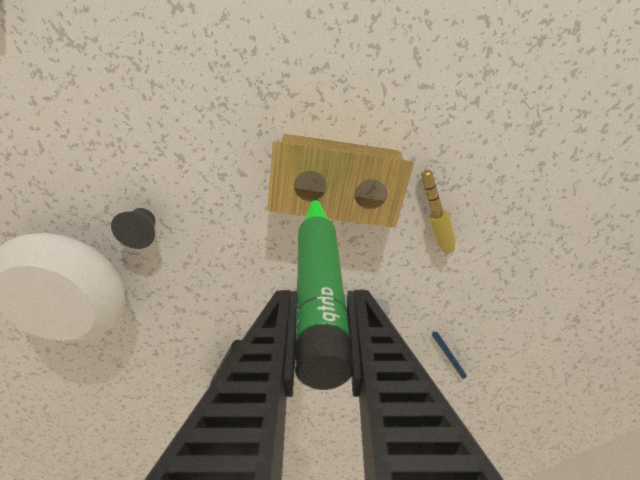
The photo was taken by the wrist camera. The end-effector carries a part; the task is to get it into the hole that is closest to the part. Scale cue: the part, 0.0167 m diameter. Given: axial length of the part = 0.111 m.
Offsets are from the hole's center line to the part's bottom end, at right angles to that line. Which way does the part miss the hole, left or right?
right
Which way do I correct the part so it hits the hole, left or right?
left
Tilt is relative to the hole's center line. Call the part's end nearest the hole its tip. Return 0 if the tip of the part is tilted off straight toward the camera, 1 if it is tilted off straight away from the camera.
0
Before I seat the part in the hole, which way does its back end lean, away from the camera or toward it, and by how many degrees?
Away from the camera, by 1.7 degrees.
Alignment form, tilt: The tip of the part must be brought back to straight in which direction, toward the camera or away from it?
The tip must be brought back 1.7° away from the camera.
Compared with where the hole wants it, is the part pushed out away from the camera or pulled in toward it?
Pushed out
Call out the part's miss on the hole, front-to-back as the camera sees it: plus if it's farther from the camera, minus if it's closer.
+4 mm
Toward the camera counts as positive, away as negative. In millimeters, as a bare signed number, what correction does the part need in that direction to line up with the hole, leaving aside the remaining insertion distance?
4
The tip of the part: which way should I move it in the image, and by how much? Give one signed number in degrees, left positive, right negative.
-2.2°
